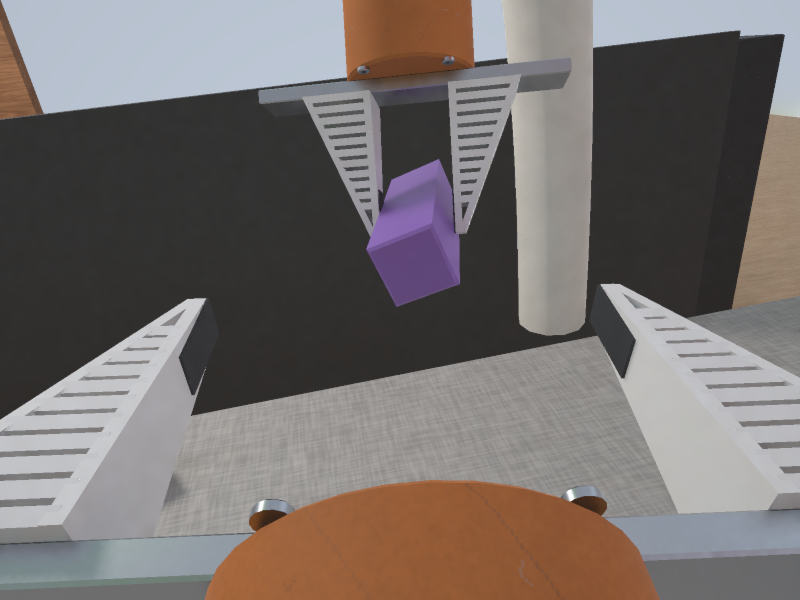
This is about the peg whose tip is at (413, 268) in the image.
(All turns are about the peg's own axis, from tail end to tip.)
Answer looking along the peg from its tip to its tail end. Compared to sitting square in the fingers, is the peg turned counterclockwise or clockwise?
counterclockwise
